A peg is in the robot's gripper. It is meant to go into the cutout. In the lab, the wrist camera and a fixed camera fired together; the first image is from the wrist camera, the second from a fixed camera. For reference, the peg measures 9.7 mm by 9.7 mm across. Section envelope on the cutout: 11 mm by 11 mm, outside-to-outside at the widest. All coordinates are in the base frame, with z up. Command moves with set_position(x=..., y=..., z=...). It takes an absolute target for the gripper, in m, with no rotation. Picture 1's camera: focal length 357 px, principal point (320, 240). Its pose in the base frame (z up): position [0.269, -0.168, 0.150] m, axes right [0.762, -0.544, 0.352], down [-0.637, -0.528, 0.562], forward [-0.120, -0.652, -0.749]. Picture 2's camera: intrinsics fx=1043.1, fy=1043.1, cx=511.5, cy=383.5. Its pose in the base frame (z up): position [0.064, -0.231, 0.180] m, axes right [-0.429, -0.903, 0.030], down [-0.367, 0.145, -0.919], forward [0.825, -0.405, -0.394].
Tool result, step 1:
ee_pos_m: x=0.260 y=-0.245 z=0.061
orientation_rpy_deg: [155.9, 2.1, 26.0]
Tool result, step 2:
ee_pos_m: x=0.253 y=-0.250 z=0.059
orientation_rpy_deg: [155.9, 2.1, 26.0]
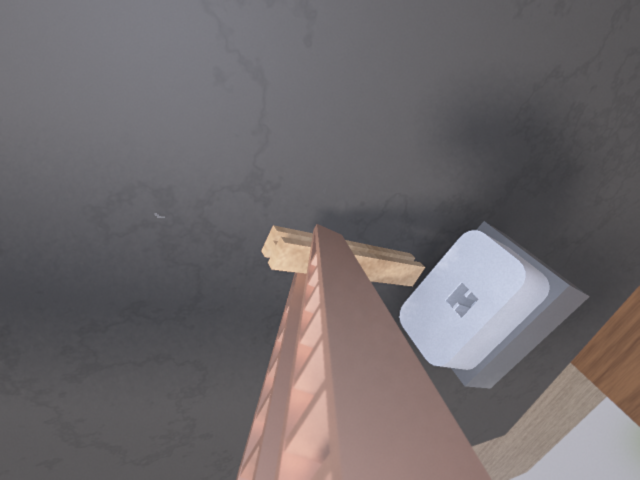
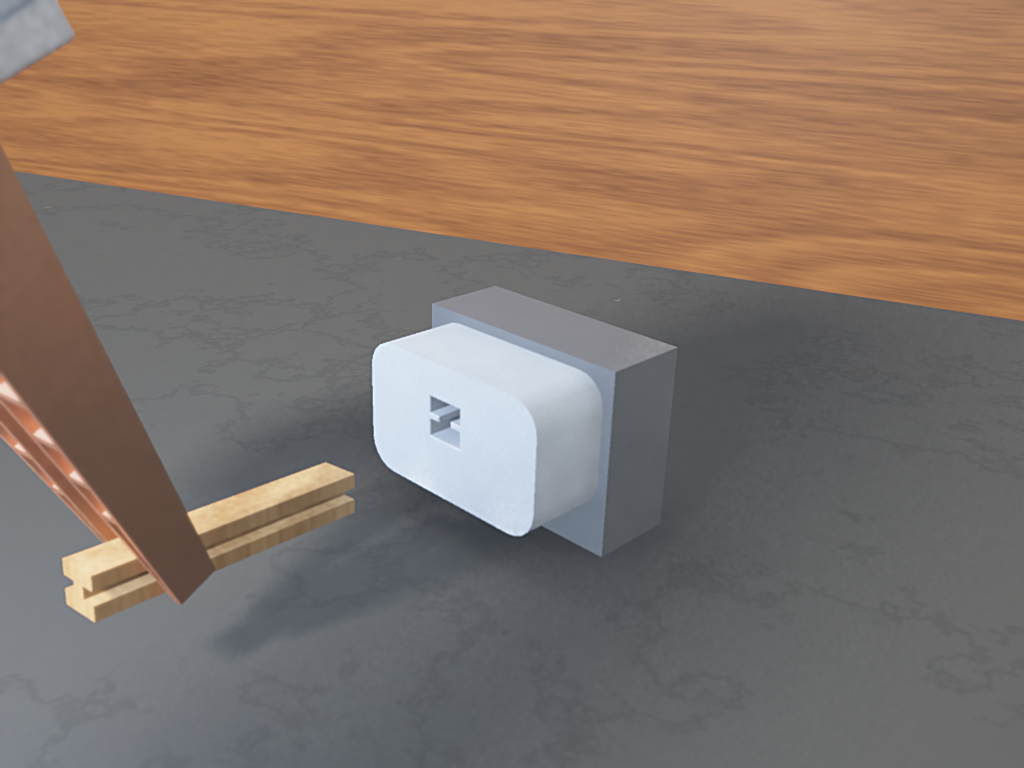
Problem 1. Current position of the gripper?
x=0.253 y=-0.250 z=0.059

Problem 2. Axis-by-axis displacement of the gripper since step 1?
x=-0.007 y=-0.005 z=-0.002

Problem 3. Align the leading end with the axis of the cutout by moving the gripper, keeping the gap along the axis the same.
set_position(x=0.251, y=-0.251, z=0.067)
